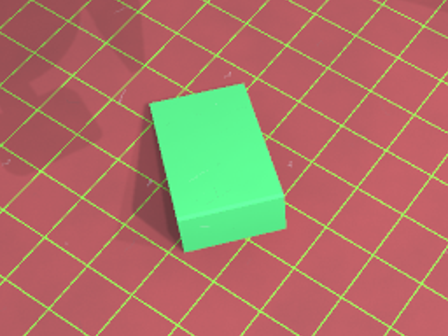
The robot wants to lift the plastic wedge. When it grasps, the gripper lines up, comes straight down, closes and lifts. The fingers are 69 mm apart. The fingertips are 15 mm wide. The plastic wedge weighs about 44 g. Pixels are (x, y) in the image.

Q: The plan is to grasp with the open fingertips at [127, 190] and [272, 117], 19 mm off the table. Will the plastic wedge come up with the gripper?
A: No
